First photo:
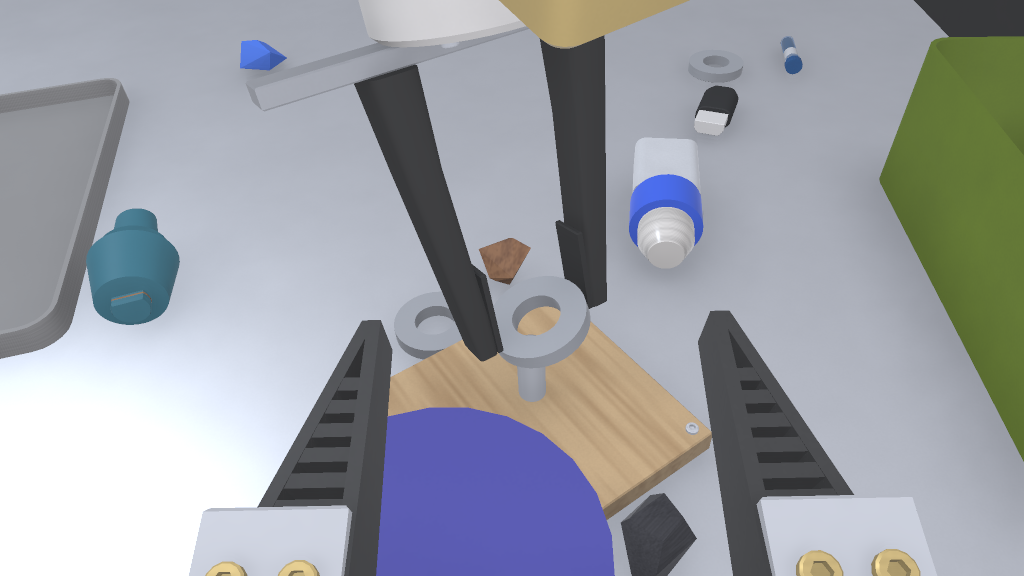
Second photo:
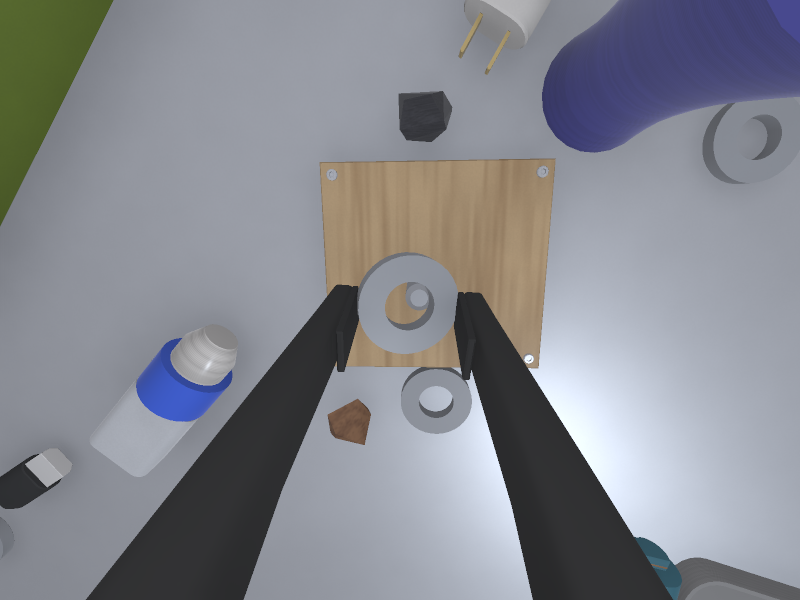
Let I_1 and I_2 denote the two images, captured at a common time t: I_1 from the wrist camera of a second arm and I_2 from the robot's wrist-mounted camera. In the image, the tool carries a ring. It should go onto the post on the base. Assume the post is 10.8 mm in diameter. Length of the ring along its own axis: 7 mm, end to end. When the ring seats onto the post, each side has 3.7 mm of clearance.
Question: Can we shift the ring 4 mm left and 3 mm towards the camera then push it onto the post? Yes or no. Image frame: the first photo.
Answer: No. Swing the ring's tail end 15° right and 5° away from the camera, pivoting on its leading end. Then make that move, and push it straight on.
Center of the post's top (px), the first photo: (530, 341)
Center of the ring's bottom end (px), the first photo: (541, 326)
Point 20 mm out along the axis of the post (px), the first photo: (528, 302)
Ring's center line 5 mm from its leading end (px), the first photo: (537, 317)
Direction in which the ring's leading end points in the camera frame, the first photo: [0.30, 0.63, 0.71]
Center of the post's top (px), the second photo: (419, 298)
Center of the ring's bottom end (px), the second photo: (405, 301)
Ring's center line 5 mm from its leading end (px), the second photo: (408, 305)
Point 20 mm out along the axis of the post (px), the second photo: (419, 311)
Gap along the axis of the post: 5 mm
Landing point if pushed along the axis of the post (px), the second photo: (406, 298)
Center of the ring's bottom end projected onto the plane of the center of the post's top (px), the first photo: (541, 335)

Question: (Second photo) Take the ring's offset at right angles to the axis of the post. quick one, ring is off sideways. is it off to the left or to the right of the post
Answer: to the left
